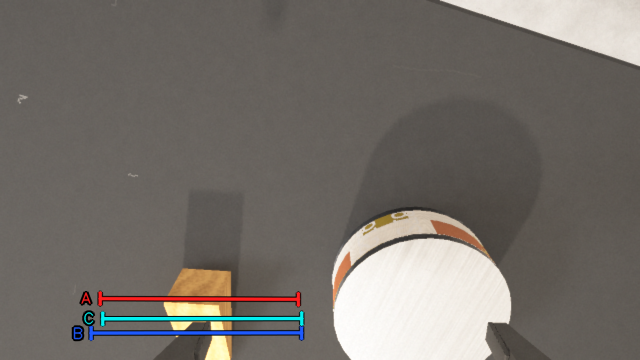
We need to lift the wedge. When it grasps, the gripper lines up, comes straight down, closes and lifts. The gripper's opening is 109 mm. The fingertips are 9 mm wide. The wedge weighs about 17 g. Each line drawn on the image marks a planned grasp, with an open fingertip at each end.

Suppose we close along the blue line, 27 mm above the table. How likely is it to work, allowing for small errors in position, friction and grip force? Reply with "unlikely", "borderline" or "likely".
unlikely
